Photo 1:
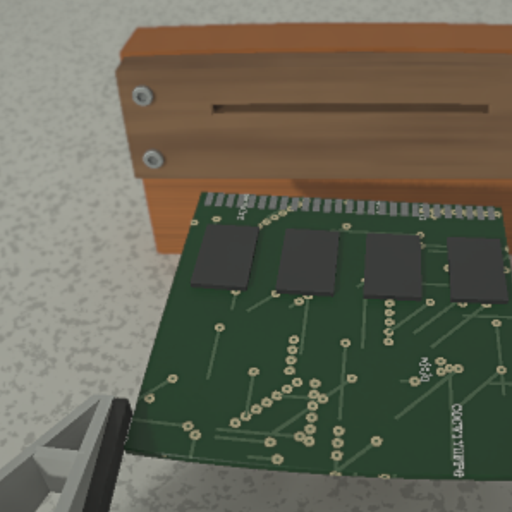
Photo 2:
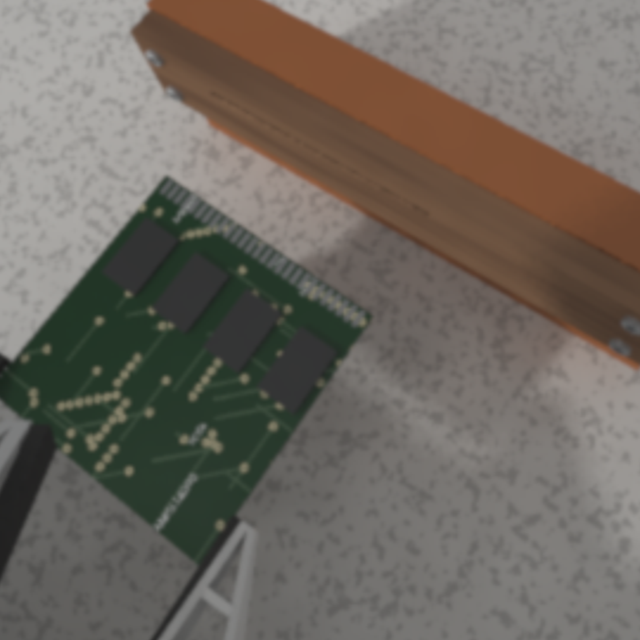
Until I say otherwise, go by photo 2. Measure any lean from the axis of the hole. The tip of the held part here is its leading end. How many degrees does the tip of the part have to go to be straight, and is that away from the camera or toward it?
5°, away from the camera
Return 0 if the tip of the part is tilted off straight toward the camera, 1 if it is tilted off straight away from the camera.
0
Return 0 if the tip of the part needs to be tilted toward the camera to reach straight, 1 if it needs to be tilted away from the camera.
1
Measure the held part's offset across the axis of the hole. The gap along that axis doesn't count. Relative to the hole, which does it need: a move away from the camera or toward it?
toward
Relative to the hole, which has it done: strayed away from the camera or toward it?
away
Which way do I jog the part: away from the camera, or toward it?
toward
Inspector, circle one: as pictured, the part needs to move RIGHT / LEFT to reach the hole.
Left
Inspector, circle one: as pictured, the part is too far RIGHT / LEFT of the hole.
Right
